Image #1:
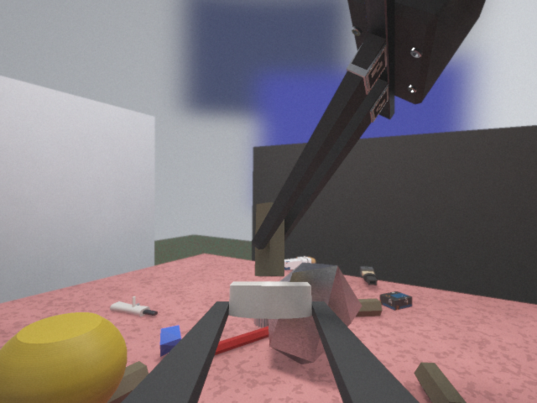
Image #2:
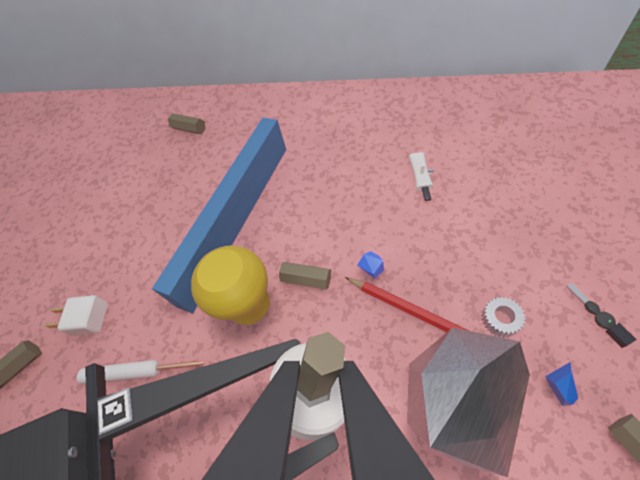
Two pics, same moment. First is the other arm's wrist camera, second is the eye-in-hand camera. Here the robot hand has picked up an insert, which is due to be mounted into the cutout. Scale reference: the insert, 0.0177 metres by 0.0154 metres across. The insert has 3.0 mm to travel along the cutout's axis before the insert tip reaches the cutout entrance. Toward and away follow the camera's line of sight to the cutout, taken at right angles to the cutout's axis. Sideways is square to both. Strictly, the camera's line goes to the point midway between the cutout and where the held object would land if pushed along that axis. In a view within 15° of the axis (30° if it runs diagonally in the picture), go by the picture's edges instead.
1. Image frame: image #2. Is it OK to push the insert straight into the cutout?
Yes. It's lined up and straight, so guide it straight in.
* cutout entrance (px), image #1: (270, 282)
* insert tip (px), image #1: (269, 276)
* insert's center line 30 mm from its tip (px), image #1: (270, 220)
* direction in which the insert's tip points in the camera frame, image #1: [-0.01, 0.96, -0.27]
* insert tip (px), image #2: (313, 381)
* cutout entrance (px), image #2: (312, 385)
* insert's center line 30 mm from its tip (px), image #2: (322, 359)
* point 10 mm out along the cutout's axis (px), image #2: (315, 378)
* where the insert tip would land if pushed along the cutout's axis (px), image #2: (312, 383)
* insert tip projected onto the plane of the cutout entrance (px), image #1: (269, 282)

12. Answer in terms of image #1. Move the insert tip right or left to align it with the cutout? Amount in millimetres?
right, 0.7 mm
